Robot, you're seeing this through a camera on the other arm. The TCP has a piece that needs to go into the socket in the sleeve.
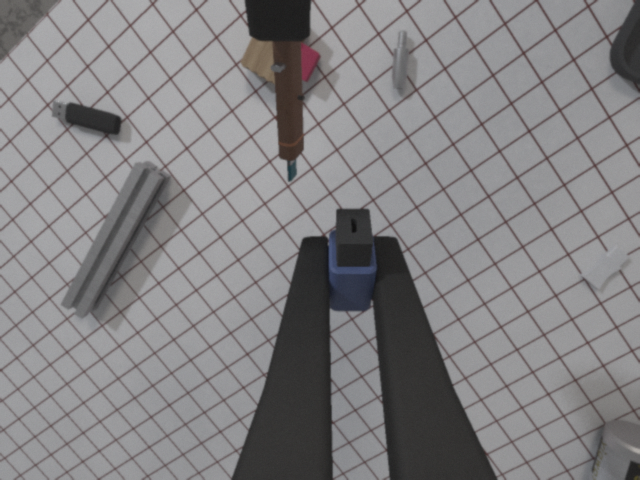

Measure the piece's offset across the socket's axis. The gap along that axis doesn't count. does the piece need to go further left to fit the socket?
no
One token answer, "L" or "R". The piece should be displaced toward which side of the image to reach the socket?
R
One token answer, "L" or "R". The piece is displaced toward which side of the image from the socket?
L
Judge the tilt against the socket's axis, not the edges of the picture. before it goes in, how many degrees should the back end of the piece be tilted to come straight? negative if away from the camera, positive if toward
+6°
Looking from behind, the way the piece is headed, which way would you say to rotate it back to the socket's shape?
Counterclockwise.
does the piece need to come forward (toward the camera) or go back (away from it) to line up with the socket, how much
forward, 12.5 mm
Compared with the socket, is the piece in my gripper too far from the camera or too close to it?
It's too far from the camera.
